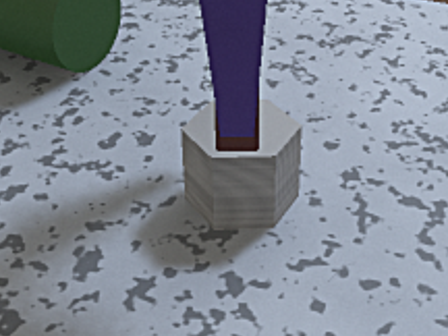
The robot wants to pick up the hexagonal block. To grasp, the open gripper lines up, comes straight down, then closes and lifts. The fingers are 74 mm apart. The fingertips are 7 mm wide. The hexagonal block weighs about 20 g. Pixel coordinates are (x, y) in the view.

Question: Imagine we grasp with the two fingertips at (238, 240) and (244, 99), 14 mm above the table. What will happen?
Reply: It's held firmly, and lifts cleanly.
